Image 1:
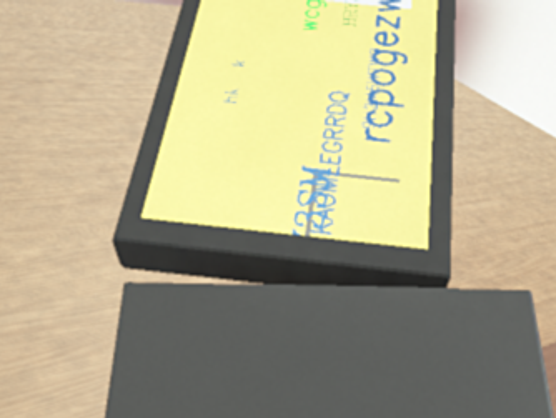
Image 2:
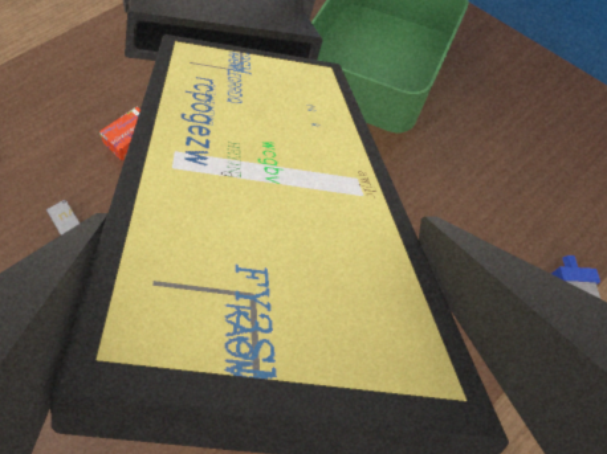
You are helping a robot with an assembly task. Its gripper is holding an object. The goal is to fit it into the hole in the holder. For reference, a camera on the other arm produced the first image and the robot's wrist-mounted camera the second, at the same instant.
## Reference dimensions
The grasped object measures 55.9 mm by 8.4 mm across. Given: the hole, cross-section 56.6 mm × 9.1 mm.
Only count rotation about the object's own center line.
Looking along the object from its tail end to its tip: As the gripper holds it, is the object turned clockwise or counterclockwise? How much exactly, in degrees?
9° clockwise
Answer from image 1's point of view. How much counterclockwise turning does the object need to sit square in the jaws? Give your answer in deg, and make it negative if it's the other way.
-9
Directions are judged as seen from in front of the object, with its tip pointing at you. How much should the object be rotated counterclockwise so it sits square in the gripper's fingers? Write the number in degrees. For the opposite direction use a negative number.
-9
